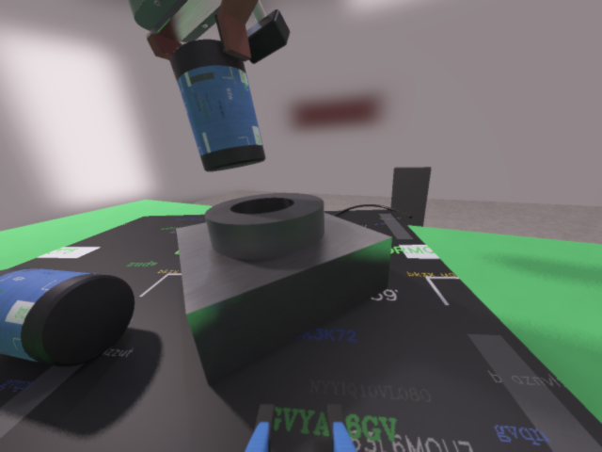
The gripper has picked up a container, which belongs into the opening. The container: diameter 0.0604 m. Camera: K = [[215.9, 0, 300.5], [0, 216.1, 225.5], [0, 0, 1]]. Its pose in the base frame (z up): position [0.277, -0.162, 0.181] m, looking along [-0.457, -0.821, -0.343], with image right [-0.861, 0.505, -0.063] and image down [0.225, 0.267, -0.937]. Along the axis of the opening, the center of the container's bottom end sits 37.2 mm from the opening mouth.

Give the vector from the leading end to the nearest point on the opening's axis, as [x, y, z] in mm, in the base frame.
[-13.5, 24.6, 0.0]
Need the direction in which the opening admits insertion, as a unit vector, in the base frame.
[0.00, 0.00, -1.00]
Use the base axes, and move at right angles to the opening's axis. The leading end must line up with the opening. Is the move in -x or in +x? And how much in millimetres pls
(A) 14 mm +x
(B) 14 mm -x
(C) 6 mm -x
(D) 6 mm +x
B
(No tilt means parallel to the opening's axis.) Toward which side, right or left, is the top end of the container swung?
left
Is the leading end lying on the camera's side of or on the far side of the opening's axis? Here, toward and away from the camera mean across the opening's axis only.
Far side
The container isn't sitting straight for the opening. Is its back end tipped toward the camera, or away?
Away
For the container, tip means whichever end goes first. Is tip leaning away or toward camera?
toward
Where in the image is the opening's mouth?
[262, 204]
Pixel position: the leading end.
[236, 166]
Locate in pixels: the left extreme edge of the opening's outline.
[230, 208]
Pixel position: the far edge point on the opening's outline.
[260, 198]
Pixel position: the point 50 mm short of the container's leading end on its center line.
[222, 112]
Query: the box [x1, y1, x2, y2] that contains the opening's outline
[230, 197, 294, 214]
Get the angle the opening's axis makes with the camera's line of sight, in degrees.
76°
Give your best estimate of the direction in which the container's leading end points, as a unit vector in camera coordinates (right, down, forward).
[0.19, 0.95, 0.26]
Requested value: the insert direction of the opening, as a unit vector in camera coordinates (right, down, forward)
[0.06, 0.94, 0.34]
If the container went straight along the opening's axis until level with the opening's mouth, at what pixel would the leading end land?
[242, 202]
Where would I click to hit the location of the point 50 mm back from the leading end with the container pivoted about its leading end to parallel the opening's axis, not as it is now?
[227, 110]
